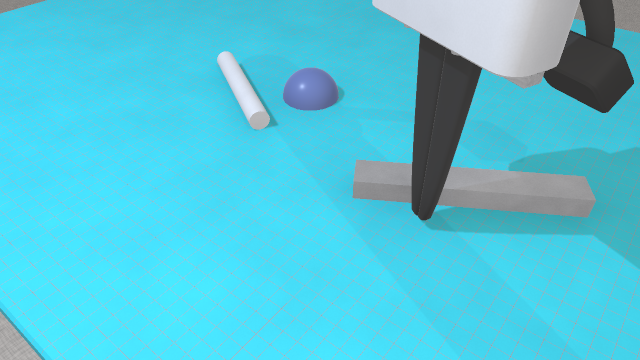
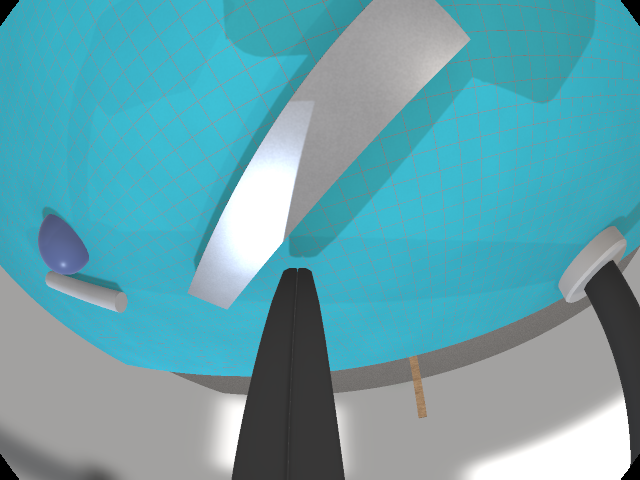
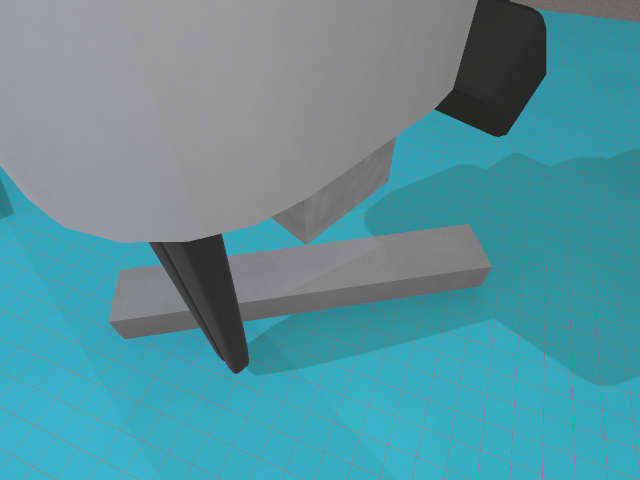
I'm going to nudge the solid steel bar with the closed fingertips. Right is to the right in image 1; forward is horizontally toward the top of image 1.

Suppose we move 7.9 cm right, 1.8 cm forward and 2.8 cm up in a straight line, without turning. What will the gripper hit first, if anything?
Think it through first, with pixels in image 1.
Path of the gripper's tip: (420, 214) to (551, 160)
Height above the table: 0.7 cm to 3.5 cm
Nothing is in the way.
Answer: Nothing
